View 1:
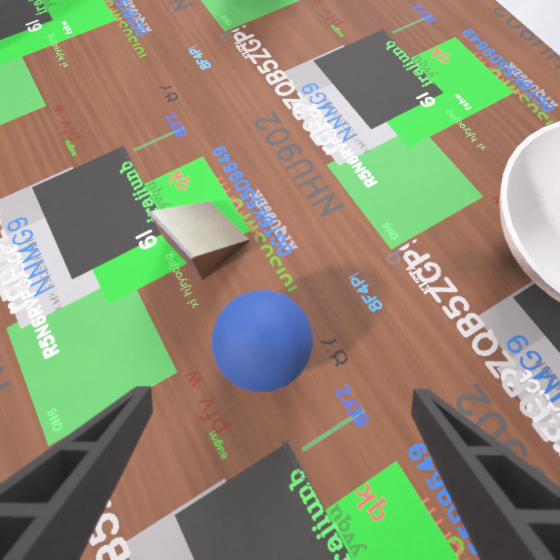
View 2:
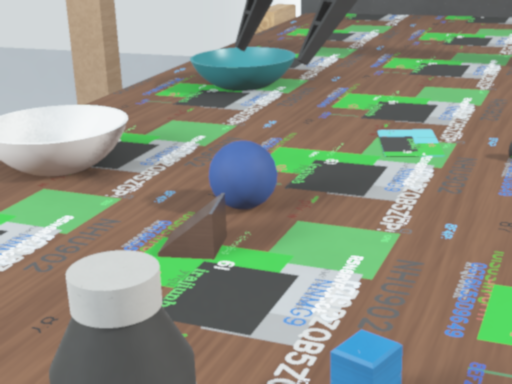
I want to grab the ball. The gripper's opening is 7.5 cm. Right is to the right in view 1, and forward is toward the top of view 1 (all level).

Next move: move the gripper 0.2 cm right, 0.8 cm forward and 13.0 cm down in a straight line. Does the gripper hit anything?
Yes
